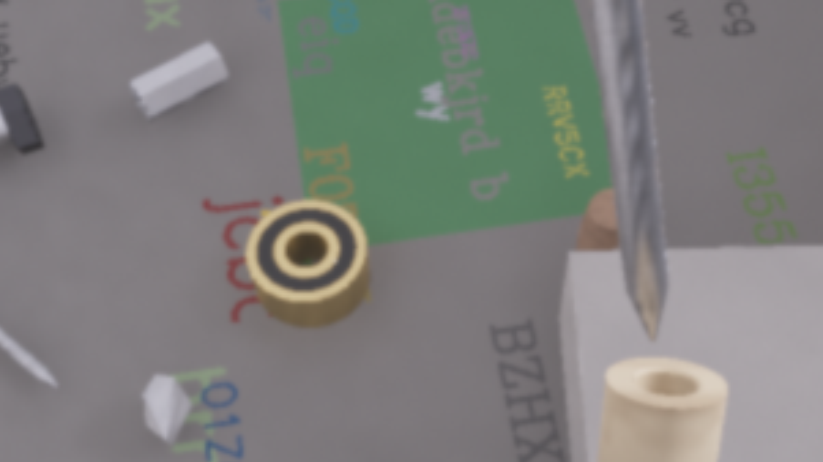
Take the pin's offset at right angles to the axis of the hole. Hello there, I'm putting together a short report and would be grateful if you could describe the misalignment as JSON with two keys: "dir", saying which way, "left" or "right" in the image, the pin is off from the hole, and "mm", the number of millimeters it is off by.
{"dir": "left", "mm": 1.9}

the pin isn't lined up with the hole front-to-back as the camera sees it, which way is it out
back, away from the camera

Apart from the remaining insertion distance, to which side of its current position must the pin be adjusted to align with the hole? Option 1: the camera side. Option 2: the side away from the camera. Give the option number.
1

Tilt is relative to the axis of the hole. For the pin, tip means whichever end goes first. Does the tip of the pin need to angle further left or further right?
Further left

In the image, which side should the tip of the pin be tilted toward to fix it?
Left

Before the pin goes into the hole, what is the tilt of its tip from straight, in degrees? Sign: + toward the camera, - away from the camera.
-14°

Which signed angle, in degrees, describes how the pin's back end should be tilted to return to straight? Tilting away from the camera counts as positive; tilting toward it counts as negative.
+14°
